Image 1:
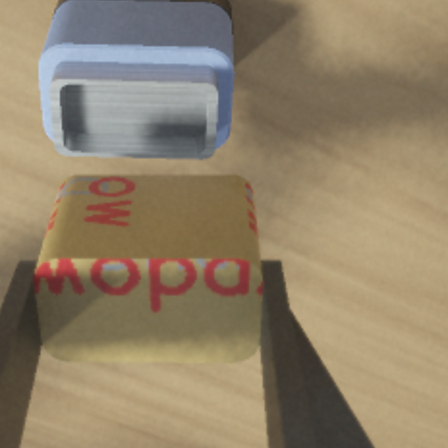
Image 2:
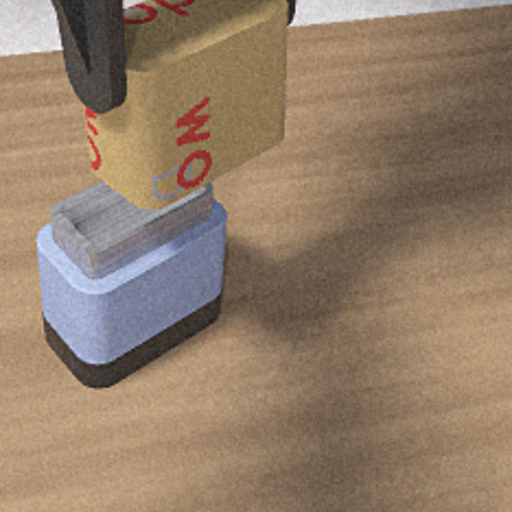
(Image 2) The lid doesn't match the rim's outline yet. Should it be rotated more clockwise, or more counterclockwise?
It should be rotated more clockwise.

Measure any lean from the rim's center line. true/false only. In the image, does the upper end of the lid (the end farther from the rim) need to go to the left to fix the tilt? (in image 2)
false

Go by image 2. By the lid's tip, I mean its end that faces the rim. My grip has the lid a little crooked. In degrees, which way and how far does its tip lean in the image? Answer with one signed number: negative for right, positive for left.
-3°

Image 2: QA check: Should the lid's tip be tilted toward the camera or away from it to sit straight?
The tip should be tilted 5° away from the camera.

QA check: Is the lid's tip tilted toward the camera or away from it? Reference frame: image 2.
The tip is tilted 5° toward the camera.

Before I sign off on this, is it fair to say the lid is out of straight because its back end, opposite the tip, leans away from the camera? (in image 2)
Yes

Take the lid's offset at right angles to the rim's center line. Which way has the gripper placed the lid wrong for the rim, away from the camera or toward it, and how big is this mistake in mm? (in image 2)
Toward the camera, 6 mm.

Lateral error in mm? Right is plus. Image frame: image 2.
12 mm

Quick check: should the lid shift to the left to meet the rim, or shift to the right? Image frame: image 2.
It should shift to the left.
